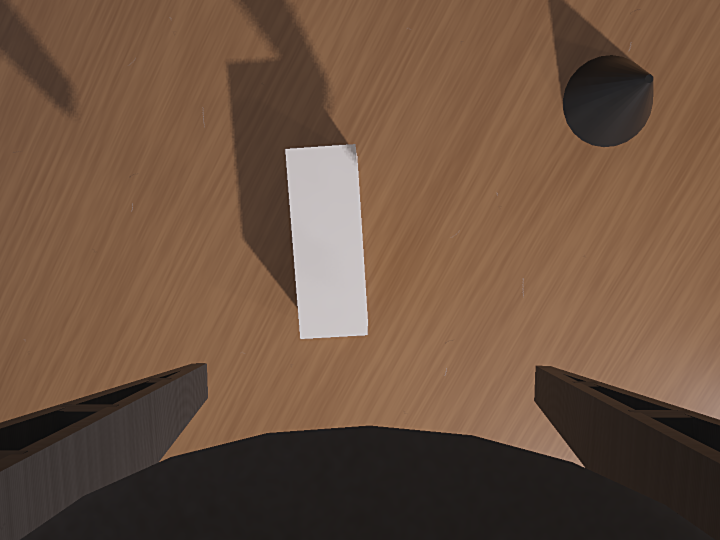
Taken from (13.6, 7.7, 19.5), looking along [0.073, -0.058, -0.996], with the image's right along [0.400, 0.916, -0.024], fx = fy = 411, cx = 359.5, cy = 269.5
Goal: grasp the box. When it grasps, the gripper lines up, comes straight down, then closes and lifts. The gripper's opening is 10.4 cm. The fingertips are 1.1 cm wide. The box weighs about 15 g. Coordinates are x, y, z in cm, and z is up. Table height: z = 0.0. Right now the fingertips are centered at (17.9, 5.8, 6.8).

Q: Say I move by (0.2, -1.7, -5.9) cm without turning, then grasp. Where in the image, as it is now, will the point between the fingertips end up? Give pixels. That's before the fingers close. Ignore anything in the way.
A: (336, 352)

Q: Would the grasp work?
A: No.

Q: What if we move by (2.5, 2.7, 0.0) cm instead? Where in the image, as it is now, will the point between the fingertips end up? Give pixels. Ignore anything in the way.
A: (479, 418)

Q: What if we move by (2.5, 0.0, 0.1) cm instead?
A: (400, 452)
